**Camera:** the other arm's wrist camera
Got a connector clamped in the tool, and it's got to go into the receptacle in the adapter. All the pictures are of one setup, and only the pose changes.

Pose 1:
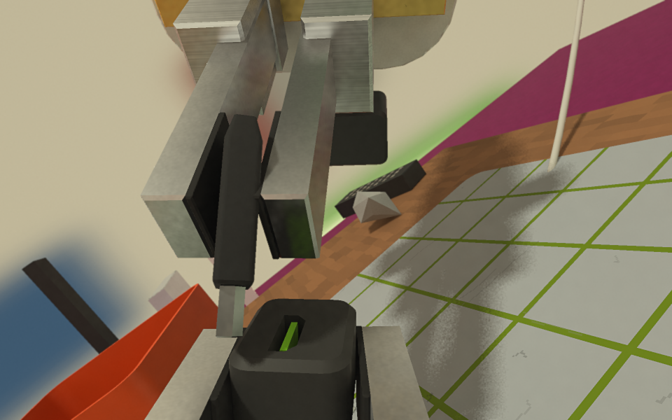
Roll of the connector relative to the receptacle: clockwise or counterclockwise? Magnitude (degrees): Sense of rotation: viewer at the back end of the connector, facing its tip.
counterclockwise, 19°
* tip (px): (229, 335)
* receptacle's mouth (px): (289, 331)
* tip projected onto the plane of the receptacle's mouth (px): (230, 350)

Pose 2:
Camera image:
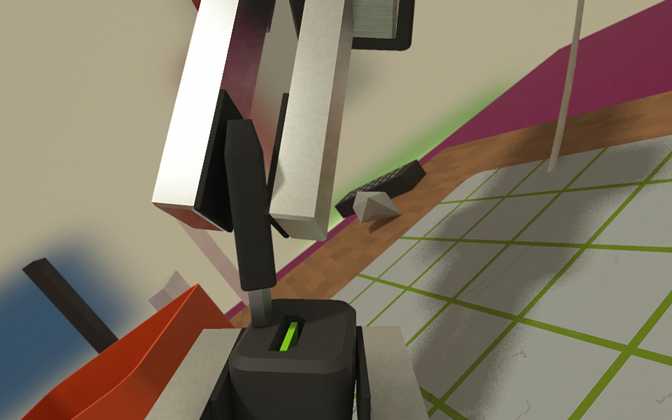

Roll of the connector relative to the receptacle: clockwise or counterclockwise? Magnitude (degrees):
counterclockwise, 20°
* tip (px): (261, 312)
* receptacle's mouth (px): (289, 331)
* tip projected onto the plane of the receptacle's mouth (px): (261, 313)

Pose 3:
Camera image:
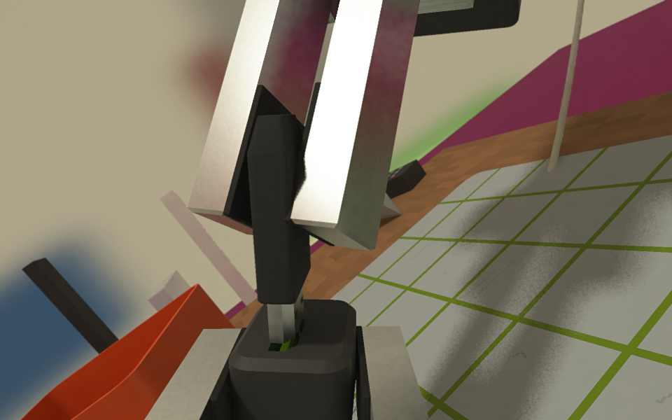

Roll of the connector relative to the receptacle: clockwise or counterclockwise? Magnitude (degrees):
0°
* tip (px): (289, 326)
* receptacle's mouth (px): (289, 331)
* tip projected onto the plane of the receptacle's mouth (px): (289, 331)

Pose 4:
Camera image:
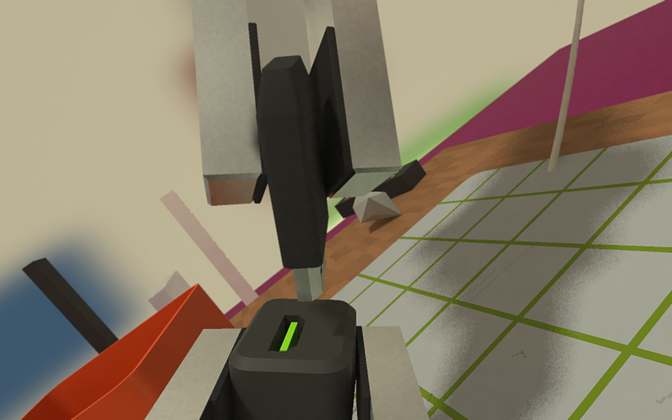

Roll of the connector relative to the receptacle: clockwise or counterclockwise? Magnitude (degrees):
counterclockwise, 2°
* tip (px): (313, 279)
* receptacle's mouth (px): (289, 331)
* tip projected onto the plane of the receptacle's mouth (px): (315, 328)

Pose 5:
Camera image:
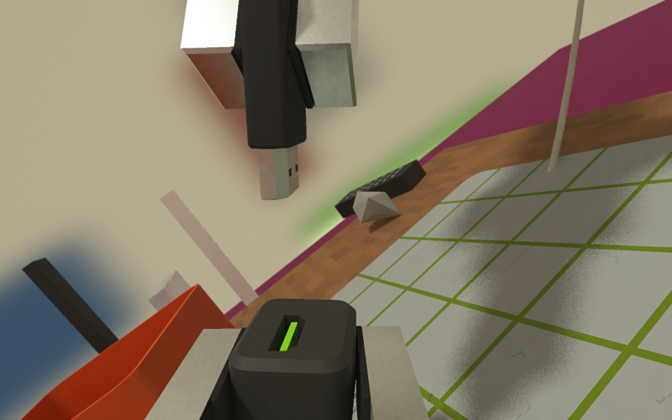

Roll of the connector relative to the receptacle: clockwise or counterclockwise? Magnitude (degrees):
0°
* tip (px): (282, 192)
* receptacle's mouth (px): (289, 331)
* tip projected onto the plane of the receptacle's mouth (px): (289, 331)

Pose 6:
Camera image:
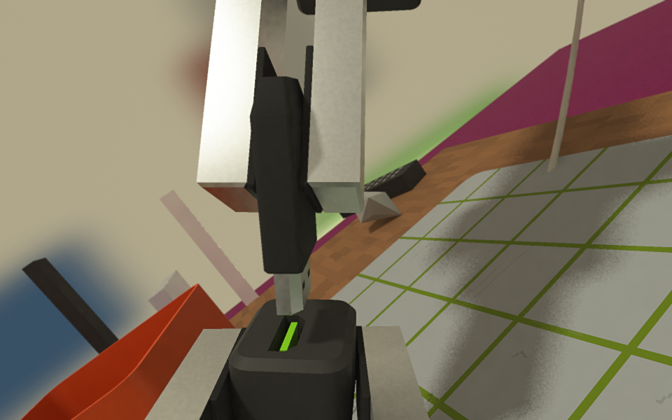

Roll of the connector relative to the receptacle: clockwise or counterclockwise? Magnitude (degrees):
0°
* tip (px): (296, 299)
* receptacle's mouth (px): (289, 331)
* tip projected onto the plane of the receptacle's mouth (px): (297, 333)

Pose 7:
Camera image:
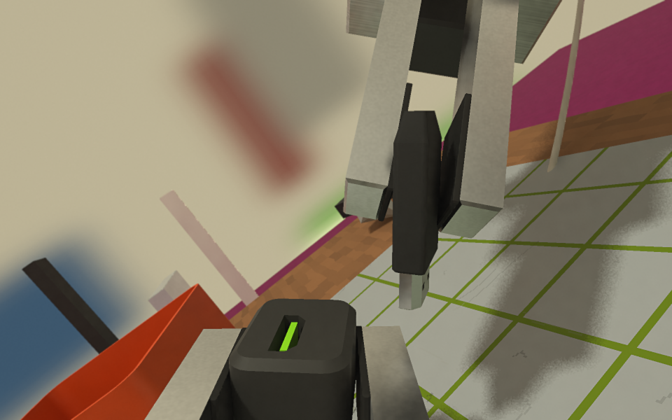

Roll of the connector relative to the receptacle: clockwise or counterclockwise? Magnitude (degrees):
clockwise, 16°
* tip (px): (415, 297)
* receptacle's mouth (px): (289, 331)
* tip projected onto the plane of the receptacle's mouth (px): (415, 303)

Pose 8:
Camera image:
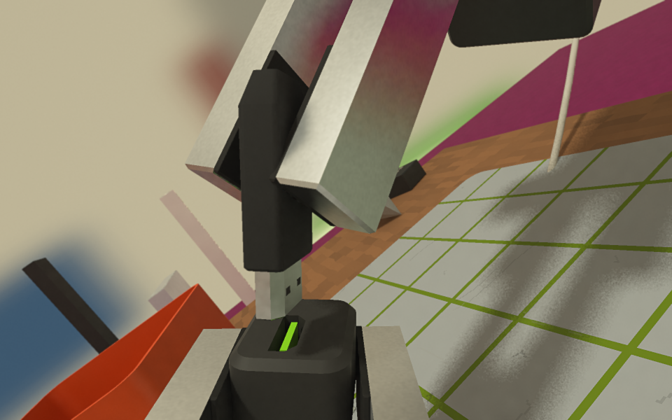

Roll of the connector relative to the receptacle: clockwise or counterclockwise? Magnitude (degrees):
clockwise, 7°
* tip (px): (282, 307)
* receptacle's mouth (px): (289, 331)
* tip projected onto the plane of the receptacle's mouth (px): (284, 346)
